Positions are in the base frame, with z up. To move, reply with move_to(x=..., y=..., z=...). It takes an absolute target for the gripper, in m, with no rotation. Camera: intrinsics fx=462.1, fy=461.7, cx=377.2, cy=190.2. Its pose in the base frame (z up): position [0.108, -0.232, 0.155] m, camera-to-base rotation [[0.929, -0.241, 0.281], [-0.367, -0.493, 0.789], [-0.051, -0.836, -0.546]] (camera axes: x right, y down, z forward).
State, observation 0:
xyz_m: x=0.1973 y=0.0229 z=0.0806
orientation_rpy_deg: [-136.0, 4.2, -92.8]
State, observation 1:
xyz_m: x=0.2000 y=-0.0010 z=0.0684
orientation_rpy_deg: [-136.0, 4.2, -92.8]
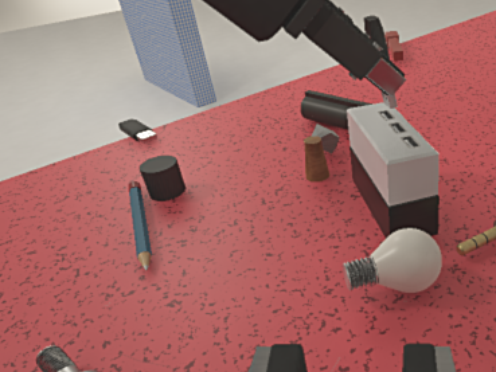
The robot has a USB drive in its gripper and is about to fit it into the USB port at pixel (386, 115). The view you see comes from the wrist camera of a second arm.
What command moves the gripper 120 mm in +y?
move_to(x=0.2000, y=0.1190, z=0.0684)
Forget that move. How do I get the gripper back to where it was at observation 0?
move_to(x=0.1973, y=0.0229, z=0.0806)
